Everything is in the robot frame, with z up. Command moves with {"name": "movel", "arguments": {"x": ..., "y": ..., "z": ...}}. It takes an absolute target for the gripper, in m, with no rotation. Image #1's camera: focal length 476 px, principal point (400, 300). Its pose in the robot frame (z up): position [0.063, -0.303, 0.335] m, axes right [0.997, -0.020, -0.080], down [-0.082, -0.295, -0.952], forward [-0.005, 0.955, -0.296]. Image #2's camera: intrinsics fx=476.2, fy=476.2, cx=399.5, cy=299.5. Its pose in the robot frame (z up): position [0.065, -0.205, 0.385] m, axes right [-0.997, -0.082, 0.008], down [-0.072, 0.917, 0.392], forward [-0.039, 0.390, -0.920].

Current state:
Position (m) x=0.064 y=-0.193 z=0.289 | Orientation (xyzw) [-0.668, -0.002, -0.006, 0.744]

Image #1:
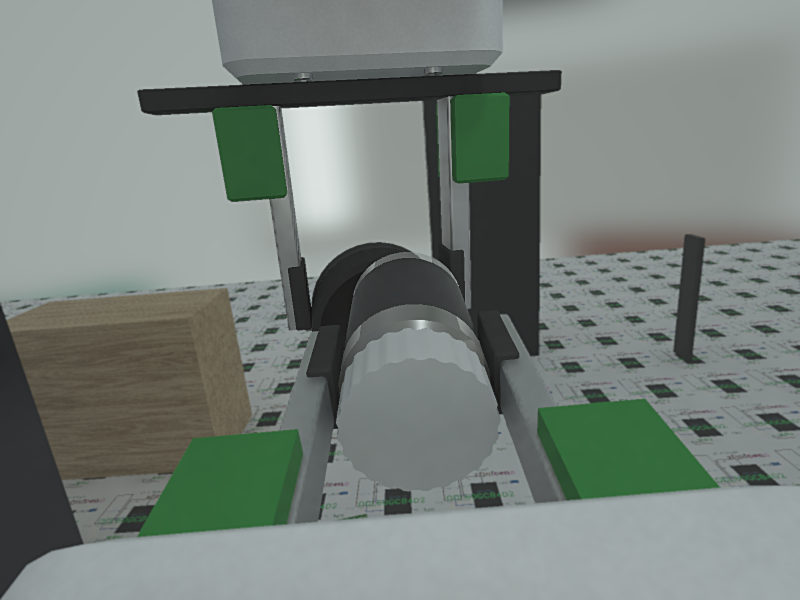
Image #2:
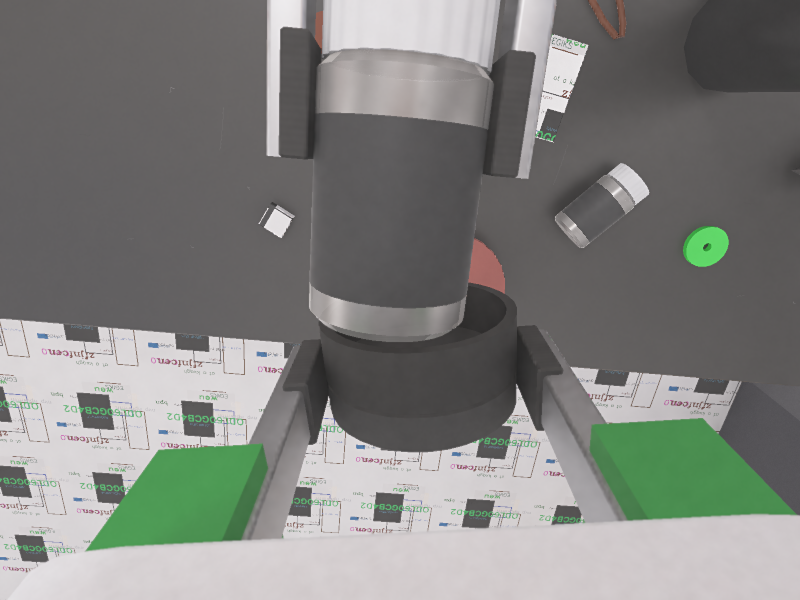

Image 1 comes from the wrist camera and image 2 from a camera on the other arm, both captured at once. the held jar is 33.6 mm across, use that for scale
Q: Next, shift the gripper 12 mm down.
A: {"name": "movel", "arguments": {"x": 0.064, "y": -0.193, "z": 0.277}}

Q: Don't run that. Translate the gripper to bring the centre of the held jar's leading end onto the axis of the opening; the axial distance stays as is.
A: {"name": "movel", "arguments": {"x": 0.057, "y": -0.194, "z": 0.279}}

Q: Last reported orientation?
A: [-0.668, -0.002, -0.006, 0.744]
